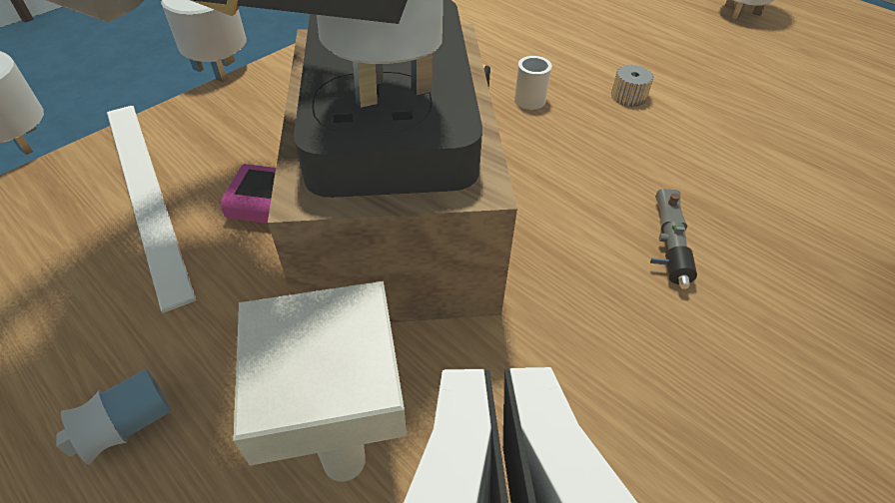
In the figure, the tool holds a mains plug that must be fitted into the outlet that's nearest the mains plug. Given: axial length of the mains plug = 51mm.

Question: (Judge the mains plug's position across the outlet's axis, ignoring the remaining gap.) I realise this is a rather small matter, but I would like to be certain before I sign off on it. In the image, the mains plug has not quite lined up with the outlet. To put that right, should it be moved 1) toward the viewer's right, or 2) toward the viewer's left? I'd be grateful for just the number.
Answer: 2
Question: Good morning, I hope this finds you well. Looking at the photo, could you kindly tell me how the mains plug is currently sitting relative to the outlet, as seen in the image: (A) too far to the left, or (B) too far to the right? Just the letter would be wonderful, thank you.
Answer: B
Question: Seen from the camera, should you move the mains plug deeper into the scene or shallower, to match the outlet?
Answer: Deeper
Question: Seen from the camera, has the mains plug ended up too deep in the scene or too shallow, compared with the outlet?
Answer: Too shallow
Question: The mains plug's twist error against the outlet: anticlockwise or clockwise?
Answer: The twist error is anticlockwise.
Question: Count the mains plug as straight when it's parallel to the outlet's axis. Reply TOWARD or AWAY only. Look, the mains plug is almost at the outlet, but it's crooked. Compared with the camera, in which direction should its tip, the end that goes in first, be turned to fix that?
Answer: AWAY
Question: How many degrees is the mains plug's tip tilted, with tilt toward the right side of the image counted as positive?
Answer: -3°
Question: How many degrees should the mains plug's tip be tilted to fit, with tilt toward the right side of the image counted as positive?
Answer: 3°
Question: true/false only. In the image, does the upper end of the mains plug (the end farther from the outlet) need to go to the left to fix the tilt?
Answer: true
